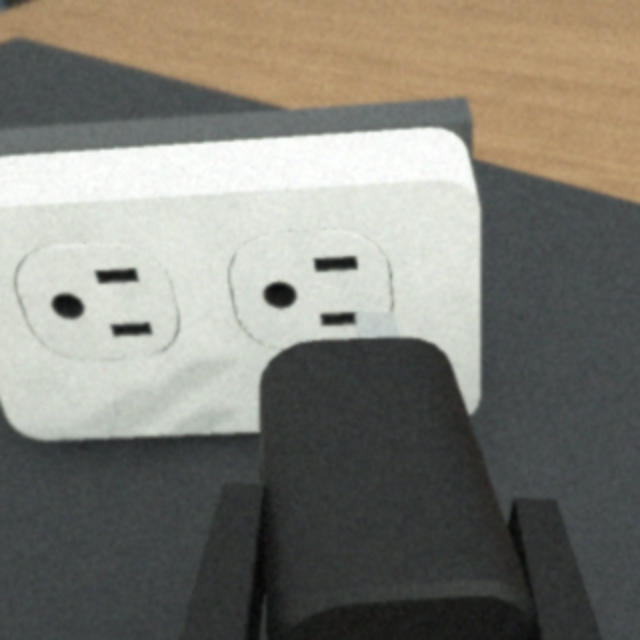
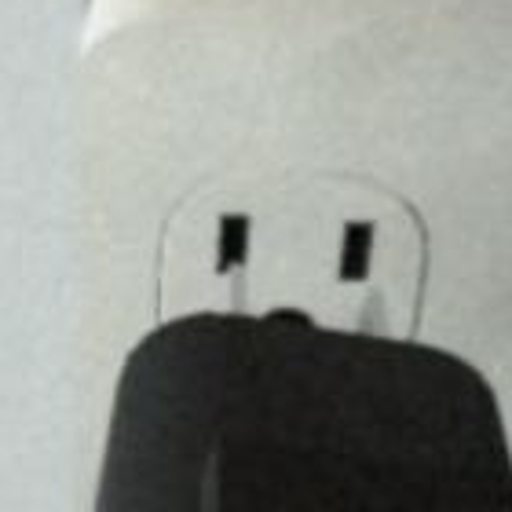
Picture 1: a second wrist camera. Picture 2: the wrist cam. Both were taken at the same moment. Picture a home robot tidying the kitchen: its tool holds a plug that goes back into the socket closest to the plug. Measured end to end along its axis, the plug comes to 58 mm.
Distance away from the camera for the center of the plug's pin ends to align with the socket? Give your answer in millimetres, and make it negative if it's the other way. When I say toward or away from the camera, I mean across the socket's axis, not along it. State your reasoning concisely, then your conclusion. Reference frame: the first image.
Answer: The first image: leading end at [341, 345], socket at [311, 293]
The second image: leading end at [289, 348], socket at [290, 286]
Let g be the gap along the axis, d the offset away from the first image's camera, and s the offset to the right in the first image
s ≈ 5.8 mm
In the first image it looks 8.2 mm out along the axis: 0.6 g + 0.8 d - 0.02 s = 8.2
In the second image it looks -0.3 mm across the axis (right is positive): 0.97 d + 0.23 s = -0.3
Solving: g = 16.1 mm, d = -1.7 mm
Answer: 1.7
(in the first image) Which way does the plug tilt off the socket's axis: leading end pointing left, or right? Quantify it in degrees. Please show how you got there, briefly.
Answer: Leading end at [341, 345]
50 mm back along its center line: [388, 617]
If it were straight, that would be at [332, 622]
The difference has a component of 56.4 px right
At about 8.49 px/mm, that's 56.4 / 8.49 = 6.6 mm
Its rear end leans asin(6.6 / 50) = 8° that way, so its leading end points left
Answer: 8 degrees left
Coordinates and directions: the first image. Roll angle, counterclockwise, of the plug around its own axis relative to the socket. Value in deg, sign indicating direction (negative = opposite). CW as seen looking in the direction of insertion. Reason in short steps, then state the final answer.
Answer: Across its leading end, its midline runs from [292, 347] to [389, 343]
Matched to the socket, that would run from [292, 351] to [389, 338]
So it's rolled about 7° clockwise
Answer: -7
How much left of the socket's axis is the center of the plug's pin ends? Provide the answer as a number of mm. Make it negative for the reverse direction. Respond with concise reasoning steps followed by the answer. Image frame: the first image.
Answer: Leading end at [341, 345], socket at [311, 293]
Gap along the axis ≈ 16.2 mm
Pushed straight in, it lands at [343, 287]
Its miss has a component of 31.4 px right
Scale that way ≈ 5.39 px/mm
Offset = 31.4 / 5.39 = 5.8 mm
Answer: -5.8
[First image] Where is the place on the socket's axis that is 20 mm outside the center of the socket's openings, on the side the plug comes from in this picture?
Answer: [305, 366]
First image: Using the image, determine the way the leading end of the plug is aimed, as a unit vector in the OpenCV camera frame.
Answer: [-0.10, -0.51, 0.85]
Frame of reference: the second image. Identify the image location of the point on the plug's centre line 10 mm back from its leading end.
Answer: [291, 413]
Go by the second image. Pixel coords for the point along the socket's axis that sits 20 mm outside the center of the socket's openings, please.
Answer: [294, 424]
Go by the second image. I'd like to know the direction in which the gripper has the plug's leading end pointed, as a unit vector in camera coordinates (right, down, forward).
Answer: [0.03, -0.41, 0.91]
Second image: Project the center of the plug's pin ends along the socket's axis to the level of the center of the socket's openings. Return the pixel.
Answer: [286, 241]
